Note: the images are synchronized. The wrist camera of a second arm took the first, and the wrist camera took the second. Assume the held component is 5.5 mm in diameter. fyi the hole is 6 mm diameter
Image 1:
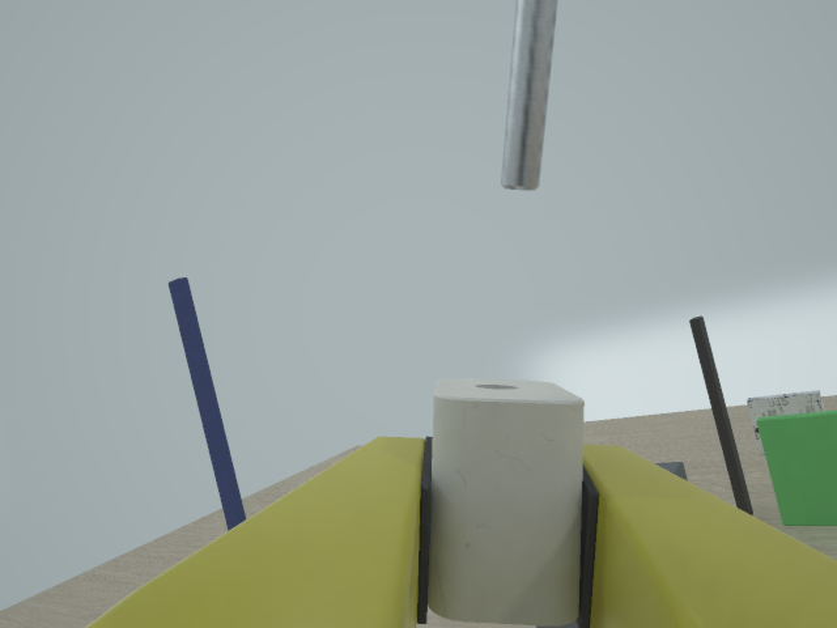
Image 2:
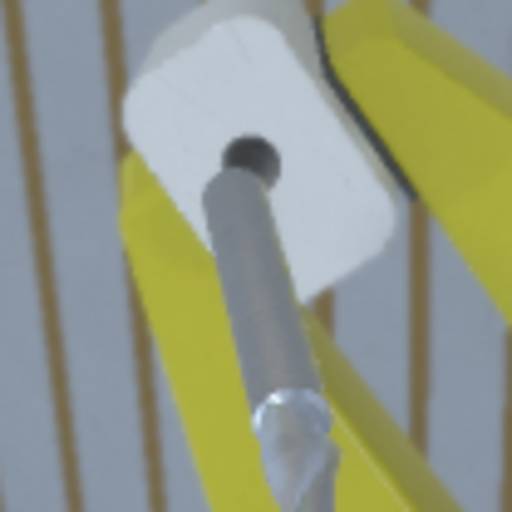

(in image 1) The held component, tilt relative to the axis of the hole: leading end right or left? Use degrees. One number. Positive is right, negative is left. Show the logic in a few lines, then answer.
Leading end at (519,189)
20 mm back along its center line: (533,38)
If it were straight, that would be at (523,50)
The difference has a component of 8.9 px right
At about 7.29 px/mm, that's 8.9 / 7.29 = 1.2 mm
Its tail end leans asin(1.2 / 20) = 3° that way, so its leading end points left
Final answer: -3
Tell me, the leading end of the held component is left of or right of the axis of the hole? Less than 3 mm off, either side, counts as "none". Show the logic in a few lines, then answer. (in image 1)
Leading end at (519,189), hole at (496,386)
Gap along the axis ≈ 28.0 mm
Pushed straight in, it lands at (513,385)
Its miss has a component of 17.3 px right
Scale that way ≈ 7.24 px/mm
Offset = 17.3 / 7.24 = 2.4 mm
Final answer: none
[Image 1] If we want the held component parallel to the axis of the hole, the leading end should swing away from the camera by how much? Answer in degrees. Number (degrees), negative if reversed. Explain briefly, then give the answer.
If it were straight, the held component would be seen about 103° from end-on
It's seen about 88° from end-on
Its tail end leans 103 - 88 = 15° towards the camera, so its leading end points away from the camera
Final answer: -15
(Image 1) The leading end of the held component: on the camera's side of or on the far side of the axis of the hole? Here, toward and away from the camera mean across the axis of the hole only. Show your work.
Image 1: leading end at (519,189), hole at (496,386)
Image 2: leading end at (233,195), hole at (251,165)
Let g be the gap along the axis, d the offset away from image 1's camera, and s the offset to the right in image 1
s ≈ 2.4 mm
In image 1 it looks 28.2 mm out along the axis: 1.0 g + 0.1 d = 28.2
In image 2 it looks 2.7 mm out along the axis: 0.25 g - 0.71 d - 0.66 s = 2.7
Solving: g = 27.8 mm, d = 3.8 mm
Final answer: far side
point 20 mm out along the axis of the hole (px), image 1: (500,241)
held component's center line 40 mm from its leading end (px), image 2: (304,464)
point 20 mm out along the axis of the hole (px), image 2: (237,222)
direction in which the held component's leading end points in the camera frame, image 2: [-0.17, -0.63, 0.76]
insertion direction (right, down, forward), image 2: [0.00, -0.46, 0.89]
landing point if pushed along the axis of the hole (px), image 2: (253,119)
